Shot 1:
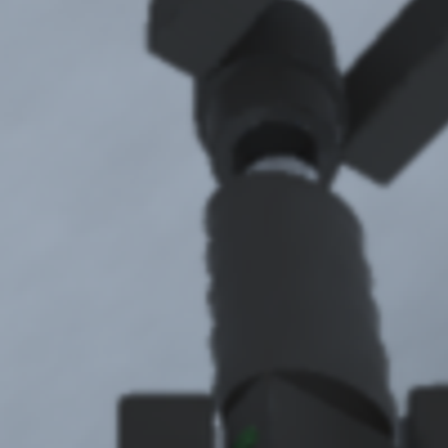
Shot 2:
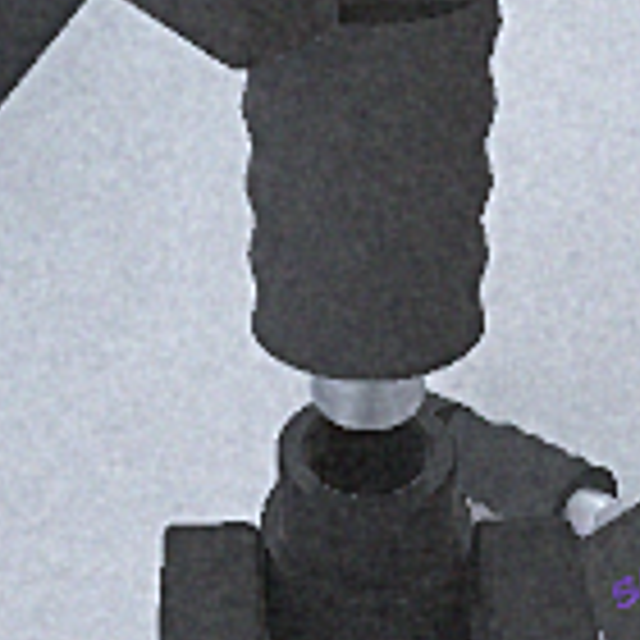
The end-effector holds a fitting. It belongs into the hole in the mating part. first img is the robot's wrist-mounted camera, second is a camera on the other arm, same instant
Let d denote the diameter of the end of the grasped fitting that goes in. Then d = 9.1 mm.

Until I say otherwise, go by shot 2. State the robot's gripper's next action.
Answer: It's lined up and straight, so guide it straight in.
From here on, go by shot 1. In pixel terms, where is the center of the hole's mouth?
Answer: [275, 160]
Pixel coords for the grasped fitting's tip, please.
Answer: [279, 191]
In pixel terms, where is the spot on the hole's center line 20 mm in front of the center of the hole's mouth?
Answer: [288, 270]
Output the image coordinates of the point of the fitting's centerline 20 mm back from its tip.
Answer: [293, 307]
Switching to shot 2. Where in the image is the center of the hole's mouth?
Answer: [366, 447]
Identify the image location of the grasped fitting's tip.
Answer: [366, 392]
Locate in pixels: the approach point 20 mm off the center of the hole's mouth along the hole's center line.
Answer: [367, 253]
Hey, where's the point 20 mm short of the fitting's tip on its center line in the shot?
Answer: [367, 188]
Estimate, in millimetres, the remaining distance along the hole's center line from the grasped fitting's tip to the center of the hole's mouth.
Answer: 6.1 mm
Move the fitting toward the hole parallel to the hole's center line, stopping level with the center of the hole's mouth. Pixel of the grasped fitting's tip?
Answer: [366, 447]
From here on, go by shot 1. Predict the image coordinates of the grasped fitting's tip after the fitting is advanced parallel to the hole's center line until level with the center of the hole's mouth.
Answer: [275, 160]
